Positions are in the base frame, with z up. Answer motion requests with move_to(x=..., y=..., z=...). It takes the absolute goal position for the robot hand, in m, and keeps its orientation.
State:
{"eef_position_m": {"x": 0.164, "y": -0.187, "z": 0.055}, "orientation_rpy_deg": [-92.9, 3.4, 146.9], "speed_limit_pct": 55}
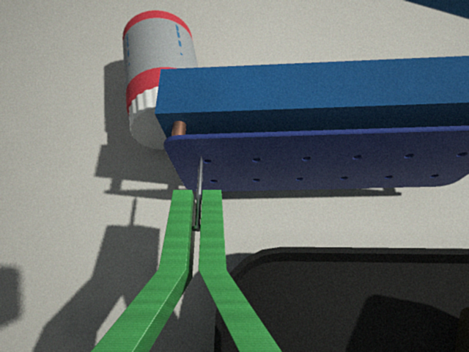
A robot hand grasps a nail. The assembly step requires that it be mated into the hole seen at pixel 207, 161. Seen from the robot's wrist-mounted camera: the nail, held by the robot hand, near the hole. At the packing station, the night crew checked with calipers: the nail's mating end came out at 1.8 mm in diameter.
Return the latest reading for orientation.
[-92.9, 3.4, 146.9]
